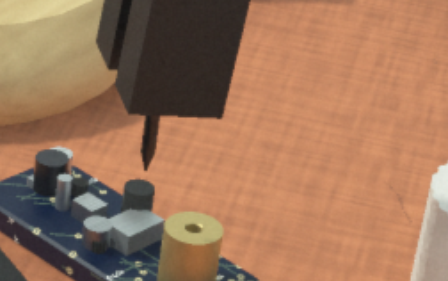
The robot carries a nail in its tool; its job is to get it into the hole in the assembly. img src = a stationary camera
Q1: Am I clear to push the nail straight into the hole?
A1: No. Move the nail 10.9 mm to the right and 2.6 mm further from the camera. Then push it straight in.
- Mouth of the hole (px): (194, 227)
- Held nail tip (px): (145, 171)
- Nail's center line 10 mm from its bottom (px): (151, 126)
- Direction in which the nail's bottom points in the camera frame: [-0.17, 0.88, 0.45]
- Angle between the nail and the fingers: 5 degrees
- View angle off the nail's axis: 59 degrees
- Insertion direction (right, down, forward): [-0.17, 0.88, 0.45]
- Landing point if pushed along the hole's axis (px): (138, 228)
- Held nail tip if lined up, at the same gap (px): (202, 171)
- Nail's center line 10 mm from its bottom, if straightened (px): (151, 126)
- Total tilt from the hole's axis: 0 degrees
